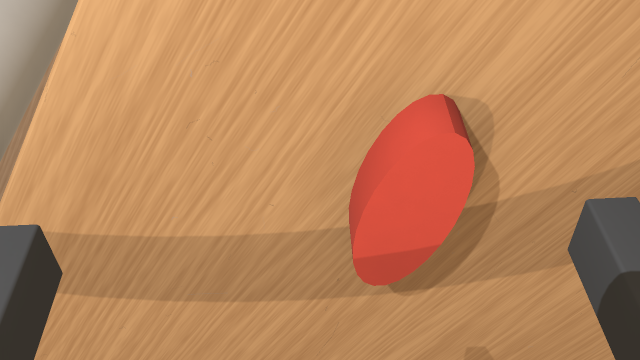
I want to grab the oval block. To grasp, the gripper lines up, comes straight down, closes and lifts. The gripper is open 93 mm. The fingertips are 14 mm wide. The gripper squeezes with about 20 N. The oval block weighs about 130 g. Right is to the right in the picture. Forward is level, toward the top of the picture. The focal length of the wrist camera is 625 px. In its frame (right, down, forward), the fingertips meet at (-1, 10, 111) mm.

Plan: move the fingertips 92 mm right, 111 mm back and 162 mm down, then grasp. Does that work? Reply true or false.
false

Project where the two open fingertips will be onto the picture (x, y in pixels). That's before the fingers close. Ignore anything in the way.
(398, 141) and (586, 132)

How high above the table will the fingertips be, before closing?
19 mm

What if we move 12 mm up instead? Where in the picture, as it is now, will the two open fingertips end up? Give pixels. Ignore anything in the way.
(32, 306) and (600, 279)

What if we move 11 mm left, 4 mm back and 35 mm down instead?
(52, 141) and (471, 122)

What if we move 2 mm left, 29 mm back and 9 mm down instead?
(93, 307) and (518, 287)

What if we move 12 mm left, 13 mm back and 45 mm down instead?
(70, 144) and (451, 127)

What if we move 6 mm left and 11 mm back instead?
(37, 289) and (529, 266)
